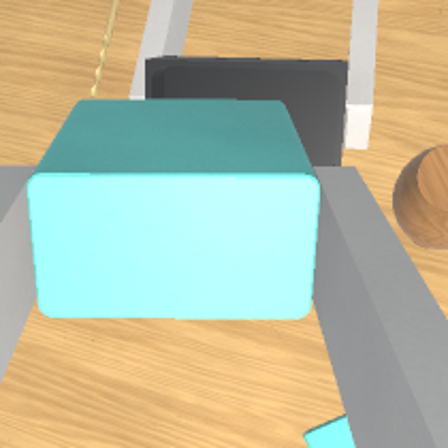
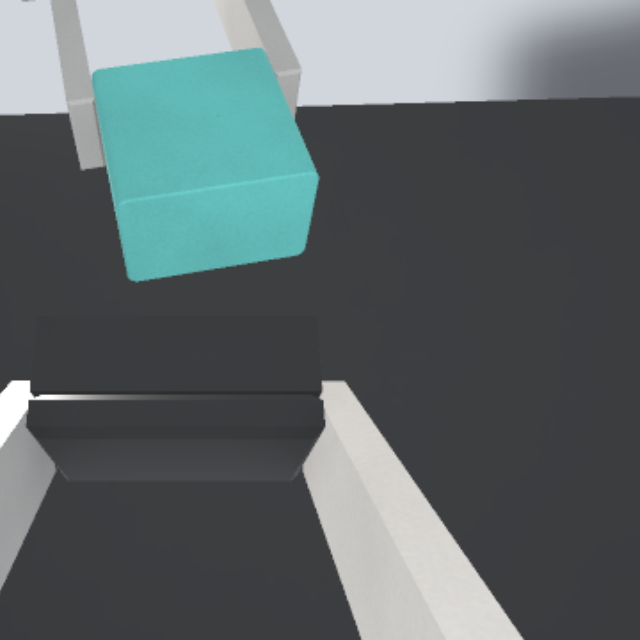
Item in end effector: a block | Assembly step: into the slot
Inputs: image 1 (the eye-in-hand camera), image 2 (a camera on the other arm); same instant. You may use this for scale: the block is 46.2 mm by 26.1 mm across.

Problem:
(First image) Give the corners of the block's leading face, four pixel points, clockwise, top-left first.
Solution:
(75, 100), (284, 101), (279, 209), (82, 208)
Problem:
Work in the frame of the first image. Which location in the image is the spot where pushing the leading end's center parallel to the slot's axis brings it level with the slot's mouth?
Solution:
(208, 134)
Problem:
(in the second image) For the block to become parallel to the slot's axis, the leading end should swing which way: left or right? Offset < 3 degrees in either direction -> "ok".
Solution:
left
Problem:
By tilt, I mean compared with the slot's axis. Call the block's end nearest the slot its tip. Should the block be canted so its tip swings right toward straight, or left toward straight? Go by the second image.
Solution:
Left
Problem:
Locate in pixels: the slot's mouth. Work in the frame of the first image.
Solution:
(241, 125)
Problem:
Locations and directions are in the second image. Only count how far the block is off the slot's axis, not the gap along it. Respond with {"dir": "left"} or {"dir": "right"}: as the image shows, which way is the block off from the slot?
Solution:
{"dir": "right"}
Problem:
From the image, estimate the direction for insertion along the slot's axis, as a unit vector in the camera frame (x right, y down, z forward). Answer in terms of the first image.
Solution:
[0.20, -0.27, 0.94]
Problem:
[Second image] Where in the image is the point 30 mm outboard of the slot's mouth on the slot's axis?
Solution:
(180, 238)
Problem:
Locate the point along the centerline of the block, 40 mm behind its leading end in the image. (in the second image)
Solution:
(186, 124)
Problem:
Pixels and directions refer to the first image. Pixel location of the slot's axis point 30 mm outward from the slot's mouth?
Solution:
(223, 142)
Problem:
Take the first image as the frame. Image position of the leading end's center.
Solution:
(180, 156)
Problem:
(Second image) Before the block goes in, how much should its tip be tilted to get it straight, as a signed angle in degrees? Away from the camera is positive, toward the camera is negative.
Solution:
+8°
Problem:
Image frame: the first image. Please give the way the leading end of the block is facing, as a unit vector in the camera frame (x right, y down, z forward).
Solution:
[0.01, -0.41, 0.91]
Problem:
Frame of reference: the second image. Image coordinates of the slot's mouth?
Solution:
(179, 355)
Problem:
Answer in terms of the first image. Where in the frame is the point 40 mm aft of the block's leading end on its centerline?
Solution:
(175, 229)
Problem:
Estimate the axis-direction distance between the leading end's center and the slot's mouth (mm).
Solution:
34.1 mm
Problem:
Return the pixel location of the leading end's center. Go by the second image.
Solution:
(218, 231)
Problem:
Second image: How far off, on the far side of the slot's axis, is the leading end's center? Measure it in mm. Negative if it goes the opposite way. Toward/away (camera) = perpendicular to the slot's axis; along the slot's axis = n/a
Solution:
2.9
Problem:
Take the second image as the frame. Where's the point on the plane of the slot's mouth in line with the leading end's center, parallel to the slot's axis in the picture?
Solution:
(220, 361)
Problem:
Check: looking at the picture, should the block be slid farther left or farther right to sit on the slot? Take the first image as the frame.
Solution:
Farther right
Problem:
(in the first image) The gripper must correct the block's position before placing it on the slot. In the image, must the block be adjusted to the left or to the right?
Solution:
To the right
